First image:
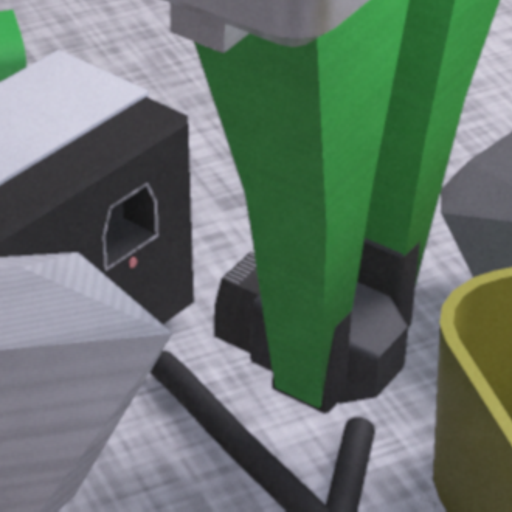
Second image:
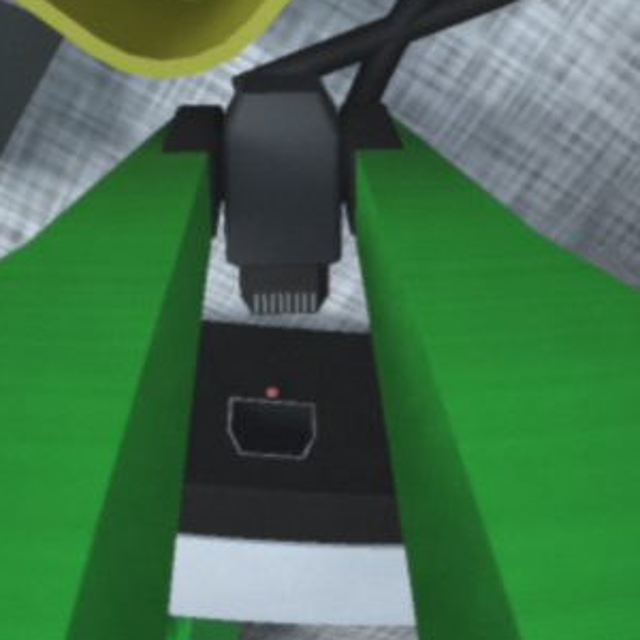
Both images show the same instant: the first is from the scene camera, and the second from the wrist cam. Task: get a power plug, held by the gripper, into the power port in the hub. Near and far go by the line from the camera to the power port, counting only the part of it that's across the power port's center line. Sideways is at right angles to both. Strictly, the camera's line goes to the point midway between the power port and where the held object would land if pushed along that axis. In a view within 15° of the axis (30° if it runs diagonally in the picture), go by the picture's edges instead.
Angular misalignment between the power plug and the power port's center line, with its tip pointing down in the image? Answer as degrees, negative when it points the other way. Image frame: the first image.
+3

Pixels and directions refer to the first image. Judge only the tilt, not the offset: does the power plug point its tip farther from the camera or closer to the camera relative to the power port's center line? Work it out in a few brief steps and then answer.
Tip at (233, 290)
30 mm back along its center line: (364, 350)
If it were straight, that would be at (354, 352)
The difference has a component of 9.1 px farther from the camera
At about 2.46 px/mm, that's 9.1 / 2.46 = 3.7 mm
Its rear end leans asin(3.7 / 30) = 7° that way, so its tip points closer to the camera
=> closer

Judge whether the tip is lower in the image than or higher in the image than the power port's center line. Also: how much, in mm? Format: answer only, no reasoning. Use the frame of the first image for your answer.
2.4 mm lower

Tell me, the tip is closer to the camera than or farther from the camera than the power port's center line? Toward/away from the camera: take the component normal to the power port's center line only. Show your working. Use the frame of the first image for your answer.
The first image: tip at (233, 290), power port at (130, 224)
The second image: tip at (284, 293), power port at (272, 427)
Let g be the gap along the axis, d the offset away from the first image's camera, and s the offset downward in the first image
s ≈ 2.4 mm
In the first image it looks 24.4 mm out along the axis: 0.82 g + 0.57 d = 24.4
In the second image it looks -0.9 mm across the axis (right is positive): -0.76 d + 0.65 s = -0.9
Solving: g = 27.5 mm, d = 3.2 mm
=> farther
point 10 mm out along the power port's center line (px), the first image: (166, 242)
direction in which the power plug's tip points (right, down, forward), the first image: [-0.81, -0.32, 0.49]
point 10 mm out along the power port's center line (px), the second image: (277, 387)
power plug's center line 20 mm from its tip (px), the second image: (282, 182)
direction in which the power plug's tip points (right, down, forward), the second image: [0.01, 0.94, 0.35]
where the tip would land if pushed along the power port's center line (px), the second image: (269, 413)
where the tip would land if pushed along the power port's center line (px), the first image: (132, 238)
